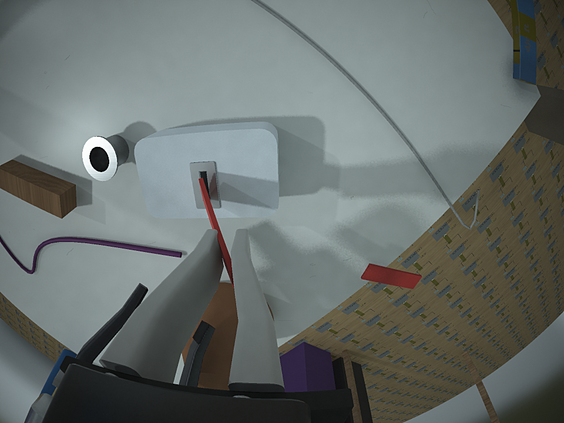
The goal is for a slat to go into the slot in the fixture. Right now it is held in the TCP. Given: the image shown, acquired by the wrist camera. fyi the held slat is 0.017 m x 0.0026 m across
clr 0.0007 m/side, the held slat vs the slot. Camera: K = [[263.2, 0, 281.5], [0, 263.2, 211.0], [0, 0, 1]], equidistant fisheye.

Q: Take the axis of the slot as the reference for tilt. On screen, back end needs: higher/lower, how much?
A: Higher, 20.1°
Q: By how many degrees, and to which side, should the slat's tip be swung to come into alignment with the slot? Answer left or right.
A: 24.0 degrees, right
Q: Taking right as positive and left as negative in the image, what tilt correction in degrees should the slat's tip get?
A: 24.0°
